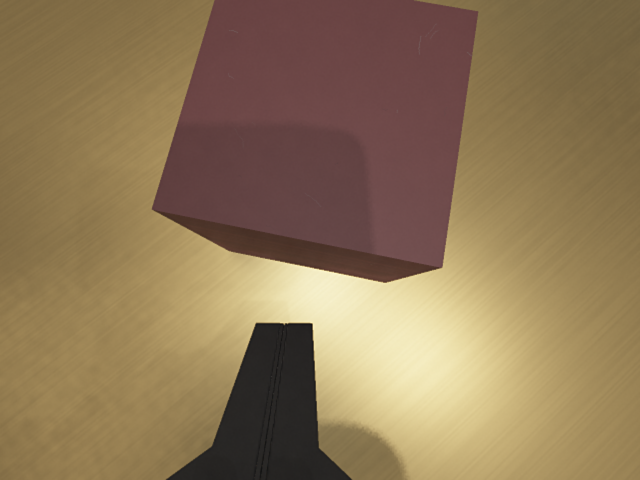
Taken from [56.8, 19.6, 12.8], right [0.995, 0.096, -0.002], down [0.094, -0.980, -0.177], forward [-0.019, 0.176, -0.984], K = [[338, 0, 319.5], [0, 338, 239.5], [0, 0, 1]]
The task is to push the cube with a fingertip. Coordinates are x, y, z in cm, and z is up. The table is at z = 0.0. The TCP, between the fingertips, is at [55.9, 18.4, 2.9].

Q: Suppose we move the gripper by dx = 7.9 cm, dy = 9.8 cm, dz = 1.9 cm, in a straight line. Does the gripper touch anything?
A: Yes.

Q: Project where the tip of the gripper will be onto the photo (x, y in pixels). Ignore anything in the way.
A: [603, 10]
